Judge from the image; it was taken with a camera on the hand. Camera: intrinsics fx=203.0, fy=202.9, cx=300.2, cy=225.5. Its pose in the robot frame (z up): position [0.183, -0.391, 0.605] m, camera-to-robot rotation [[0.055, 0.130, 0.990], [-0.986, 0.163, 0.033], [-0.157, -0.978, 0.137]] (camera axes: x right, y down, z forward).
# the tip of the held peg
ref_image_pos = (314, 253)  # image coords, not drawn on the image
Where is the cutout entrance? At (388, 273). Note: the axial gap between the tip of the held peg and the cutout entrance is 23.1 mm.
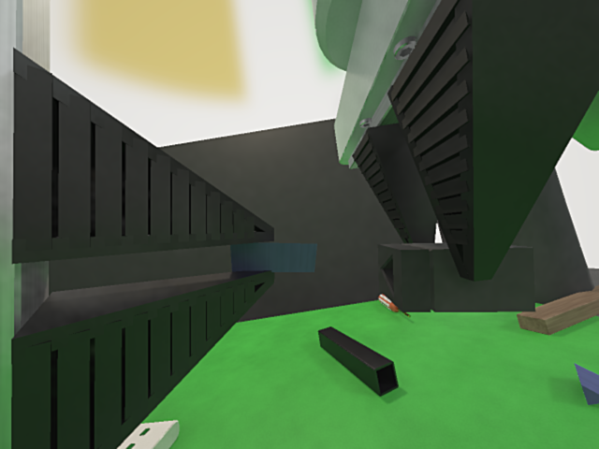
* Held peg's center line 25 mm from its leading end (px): (243, 252)
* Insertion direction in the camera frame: [1.00, -0.03, -0.05]
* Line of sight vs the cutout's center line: 70°
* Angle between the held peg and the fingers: 38°
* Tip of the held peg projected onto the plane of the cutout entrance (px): (380, 252)
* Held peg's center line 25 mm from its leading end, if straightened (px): (245, 255)

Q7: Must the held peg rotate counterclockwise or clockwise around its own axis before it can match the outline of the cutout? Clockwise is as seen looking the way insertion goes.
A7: Counterclockwise

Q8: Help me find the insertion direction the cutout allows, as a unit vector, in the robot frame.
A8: [0.00, -0.99, -0.14]

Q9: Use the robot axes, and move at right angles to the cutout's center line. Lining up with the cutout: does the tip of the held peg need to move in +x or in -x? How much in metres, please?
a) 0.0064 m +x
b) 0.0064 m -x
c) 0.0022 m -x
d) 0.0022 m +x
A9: b

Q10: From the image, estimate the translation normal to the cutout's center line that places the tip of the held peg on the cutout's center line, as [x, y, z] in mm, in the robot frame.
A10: [-6.4, 0.9, -6.4]

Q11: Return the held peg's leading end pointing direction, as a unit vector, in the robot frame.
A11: [0.15, -0.97, -0.17]

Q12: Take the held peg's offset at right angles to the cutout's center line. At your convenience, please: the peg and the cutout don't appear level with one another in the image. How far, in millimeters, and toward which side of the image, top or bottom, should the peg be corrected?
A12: Toward the bottom, 6.8 mm

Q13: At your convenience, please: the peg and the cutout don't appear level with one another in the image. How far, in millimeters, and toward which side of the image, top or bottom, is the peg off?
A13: Toward the top, 6.8 mm

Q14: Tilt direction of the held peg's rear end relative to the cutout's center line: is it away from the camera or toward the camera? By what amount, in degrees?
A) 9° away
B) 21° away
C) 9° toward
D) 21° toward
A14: C

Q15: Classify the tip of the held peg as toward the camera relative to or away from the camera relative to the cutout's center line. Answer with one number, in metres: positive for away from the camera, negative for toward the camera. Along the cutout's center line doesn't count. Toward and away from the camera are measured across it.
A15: 0.0061

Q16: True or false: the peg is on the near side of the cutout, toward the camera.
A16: False

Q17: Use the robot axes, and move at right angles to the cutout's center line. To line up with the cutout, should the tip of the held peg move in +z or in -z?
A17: -z
